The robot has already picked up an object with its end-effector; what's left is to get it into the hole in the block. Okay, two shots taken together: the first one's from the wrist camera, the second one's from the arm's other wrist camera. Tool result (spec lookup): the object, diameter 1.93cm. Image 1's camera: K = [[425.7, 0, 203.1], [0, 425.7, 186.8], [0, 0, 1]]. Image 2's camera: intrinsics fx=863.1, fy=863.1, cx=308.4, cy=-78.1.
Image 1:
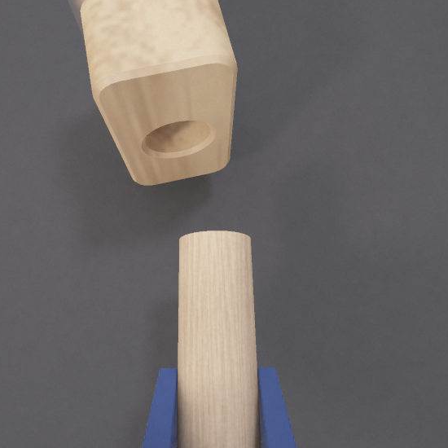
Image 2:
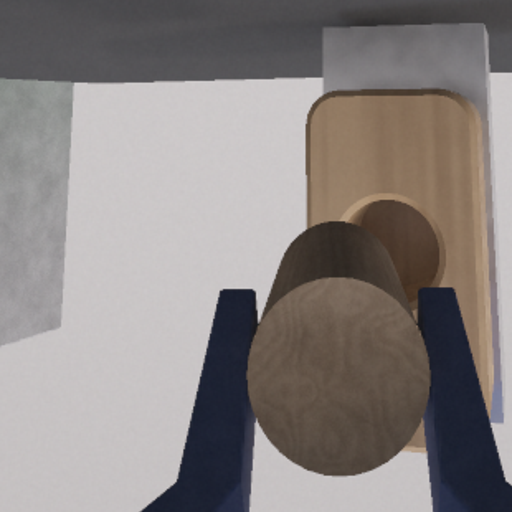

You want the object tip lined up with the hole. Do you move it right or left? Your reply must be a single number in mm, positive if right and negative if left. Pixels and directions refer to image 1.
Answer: -3.7

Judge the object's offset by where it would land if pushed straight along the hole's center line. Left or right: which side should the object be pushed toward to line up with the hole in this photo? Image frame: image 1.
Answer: left

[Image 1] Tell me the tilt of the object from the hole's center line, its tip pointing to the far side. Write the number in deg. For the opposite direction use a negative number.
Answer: 1

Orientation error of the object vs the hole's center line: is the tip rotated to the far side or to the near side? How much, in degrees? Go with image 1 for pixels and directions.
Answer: 1° to the far side

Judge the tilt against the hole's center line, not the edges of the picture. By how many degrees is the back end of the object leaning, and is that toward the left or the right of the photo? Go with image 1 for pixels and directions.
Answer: 12°, toward the left.

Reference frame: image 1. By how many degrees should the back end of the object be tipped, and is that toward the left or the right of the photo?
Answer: 12°, toward the right.
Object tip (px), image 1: (214, 240)
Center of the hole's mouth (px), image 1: (179, 140)
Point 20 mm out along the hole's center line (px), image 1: (192, 203)
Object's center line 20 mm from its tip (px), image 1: (216, 317)
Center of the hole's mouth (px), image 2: (388, 253)
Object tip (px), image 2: (336, 284)
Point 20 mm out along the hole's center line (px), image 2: (371, 270)
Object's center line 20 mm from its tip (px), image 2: (337, 312)
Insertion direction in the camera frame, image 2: [0.23, 0.21, 0.95]
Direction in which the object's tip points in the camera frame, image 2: [0.03, 0.21, 0.98]
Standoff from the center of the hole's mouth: 31.7 mm
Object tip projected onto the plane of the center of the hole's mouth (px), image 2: (369, 254)
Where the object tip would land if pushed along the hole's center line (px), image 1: (191, 137)
